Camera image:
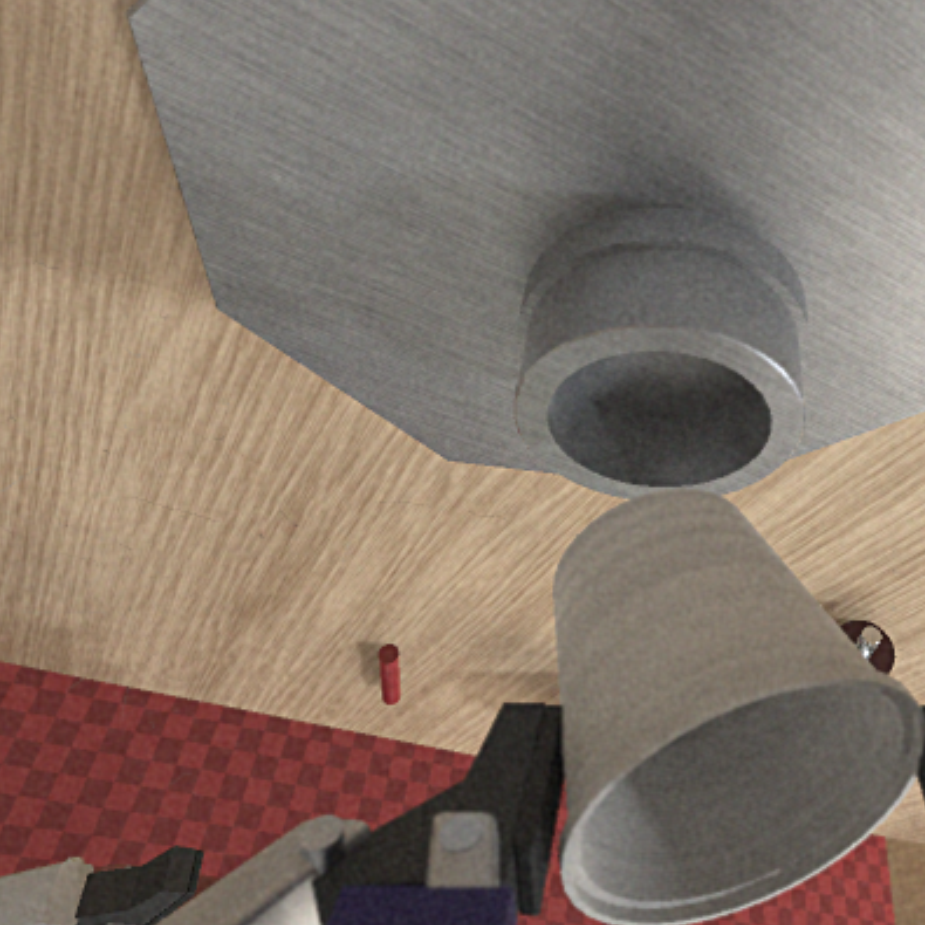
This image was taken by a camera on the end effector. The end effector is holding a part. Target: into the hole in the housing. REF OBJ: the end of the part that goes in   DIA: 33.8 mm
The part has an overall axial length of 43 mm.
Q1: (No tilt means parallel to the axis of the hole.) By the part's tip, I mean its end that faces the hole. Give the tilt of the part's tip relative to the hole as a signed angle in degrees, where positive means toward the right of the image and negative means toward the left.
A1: -19°

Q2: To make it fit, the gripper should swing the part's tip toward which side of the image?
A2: Right

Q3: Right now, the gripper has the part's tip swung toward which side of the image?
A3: Left

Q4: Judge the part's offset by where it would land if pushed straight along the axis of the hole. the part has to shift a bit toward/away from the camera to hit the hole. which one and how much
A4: toward, 3.3 mm

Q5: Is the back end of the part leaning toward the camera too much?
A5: Yes

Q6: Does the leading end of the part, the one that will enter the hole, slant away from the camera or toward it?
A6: away
